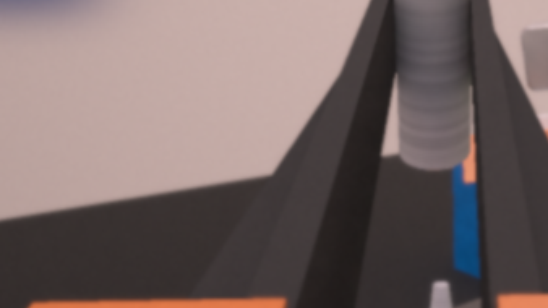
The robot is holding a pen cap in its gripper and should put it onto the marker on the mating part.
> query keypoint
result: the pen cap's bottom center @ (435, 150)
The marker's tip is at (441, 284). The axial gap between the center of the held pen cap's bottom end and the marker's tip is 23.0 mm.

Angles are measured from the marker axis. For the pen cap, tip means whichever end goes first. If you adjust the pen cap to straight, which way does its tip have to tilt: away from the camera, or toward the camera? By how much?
Toward the camera, 22 degrees
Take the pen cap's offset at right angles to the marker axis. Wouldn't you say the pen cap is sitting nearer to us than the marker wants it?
No
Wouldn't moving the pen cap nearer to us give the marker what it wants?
Yes
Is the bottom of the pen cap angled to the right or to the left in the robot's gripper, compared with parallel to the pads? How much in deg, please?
0°
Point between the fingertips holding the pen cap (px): (434, 9)
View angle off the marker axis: 71°
